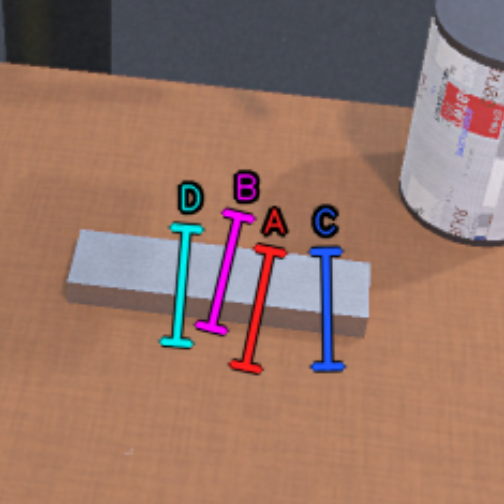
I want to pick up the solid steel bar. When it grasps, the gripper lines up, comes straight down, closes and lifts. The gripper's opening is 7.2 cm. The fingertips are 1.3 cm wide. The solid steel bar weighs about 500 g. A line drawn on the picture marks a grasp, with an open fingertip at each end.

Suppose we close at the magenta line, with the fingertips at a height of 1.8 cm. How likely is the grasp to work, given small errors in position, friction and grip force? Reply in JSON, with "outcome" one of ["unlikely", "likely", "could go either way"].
{"outcome": "unlikely"}
